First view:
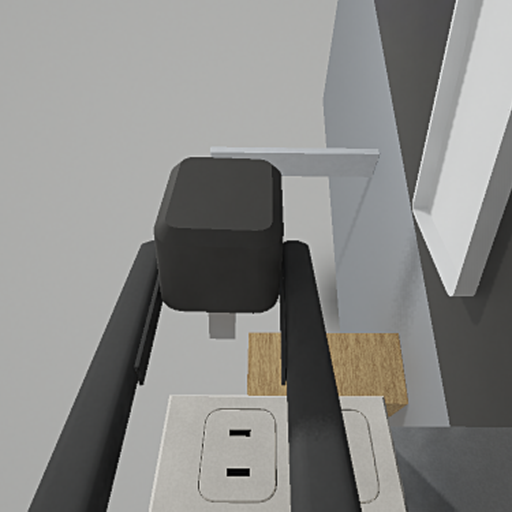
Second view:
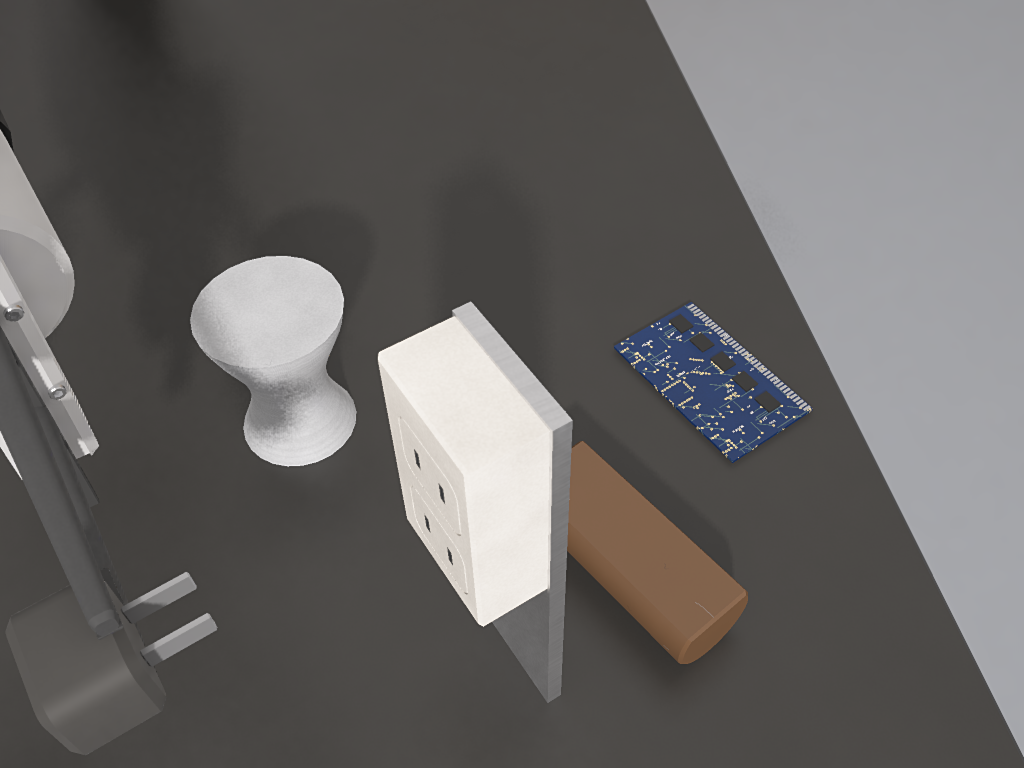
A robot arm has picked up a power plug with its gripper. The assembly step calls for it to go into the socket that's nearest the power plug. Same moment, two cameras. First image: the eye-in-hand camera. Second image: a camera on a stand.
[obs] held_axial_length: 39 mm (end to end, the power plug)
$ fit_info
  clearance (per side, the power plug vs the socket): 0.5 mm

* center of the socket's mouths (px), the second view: (429, 476)
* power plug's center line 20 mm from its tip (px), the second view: (121, 645)
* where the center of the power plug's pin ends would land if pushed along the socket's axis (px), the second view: (433, 477)
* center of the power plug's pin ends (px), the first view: (224, 317)
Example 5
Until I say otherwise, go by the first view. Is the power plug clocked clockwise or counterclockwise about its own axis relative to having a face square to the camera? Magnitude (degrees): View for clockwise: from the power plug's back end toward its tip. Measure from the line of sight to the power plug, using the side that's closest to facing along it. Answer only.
clockwise, 4.7°
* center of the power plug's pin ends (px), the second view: (202, 599)
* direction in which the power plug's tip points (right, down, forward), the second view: [0.84, -0.45, 0.30]
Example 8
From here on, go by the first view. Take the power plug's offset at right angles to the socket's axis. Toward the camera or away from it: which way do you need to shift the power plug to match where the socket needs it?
Toward
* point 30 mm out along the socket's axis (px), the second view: (324, 531)
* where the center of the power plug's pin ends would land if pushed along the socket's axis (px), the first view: (232, 444)
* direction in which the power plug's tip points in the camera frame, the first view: [-0.04, 0.81, 0.58]
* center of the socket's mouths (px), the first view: (239, 451)
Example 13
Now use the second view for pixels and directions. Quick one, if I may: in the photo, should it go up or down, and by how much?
Up, 0.8 mm
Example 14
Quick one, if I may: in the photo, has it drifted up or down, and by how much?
Down, 0.8 mm
